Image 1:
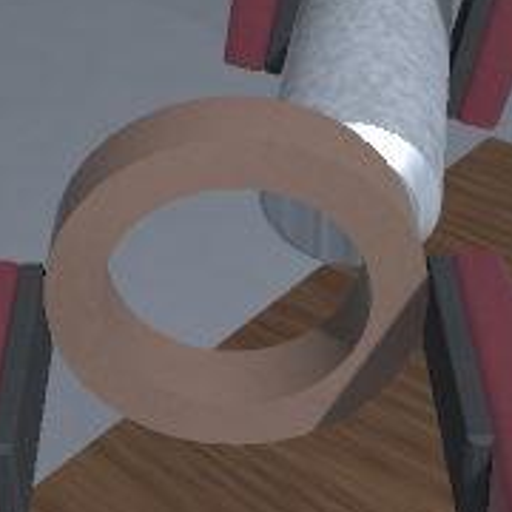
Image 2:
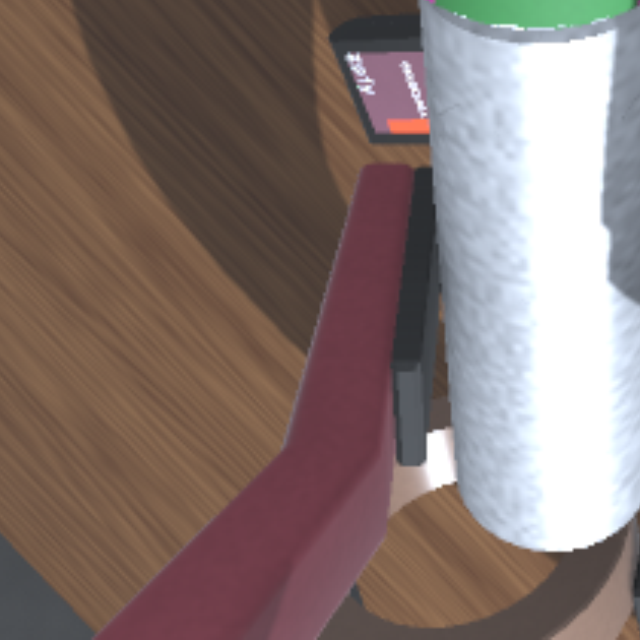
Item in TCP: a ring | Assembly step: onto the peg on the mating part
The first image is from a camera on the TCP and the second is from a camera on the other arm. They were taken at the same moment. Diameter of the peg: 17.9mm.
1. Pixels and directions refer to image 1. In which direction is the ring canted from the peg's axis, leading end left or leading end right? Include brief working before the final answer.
Leading end at (234, 251)
10 mm back along its center line: (236, 321)
If it were straight, that would be at (216, 327)
The difference has a component of 18.4 px right
At about 11.58 px/mm, that's 18.4 / 11.58 = 1.6 mm
Its tail end leans asin(1.6 / 10) = 9° that way, so its leading end points left
Final answer: Left
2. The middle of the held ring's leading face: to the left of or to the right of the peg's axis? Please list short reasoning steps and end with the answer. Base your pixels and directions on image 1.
Leading end at (234, 251), peg at (346, 210)
Gap along the axis ≈ 7.8 mm
Pushed straight on, it lands at (247, 197)
Its miss has a component of 99.8 px left
Scale that way ≈ 10.4 px/mm
Offset = 99.8 / 10.4 = 9.6 mm
Final answer: Left
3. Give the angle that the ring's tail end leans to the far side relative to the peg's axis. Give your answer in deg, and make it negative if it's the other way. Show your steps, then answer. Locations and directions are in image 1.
Leading end at (234, 251)
10 mm back along its center line: (236, 321)
If it were straight, that would be at (216, 327)
The difference has a component of 8.3 px to the near side
At about 8.33 px/mm, that's 8.3 / 8.33 = 1.0 mm
Its tail end leans asin(1.0 / 10) = 6° that way, so its leading end points to the far side
Final answer: -6
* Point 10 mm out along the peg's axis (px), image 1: (336, 280)
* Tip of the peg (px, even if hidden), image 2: (554, 478)
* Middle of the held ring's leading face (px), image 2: (455, 518)
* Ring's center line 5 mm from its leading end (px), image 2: (465, 555)
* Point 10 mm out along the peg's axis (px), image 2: (555, 545)
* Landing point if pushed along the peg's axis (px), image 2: (451, 465)
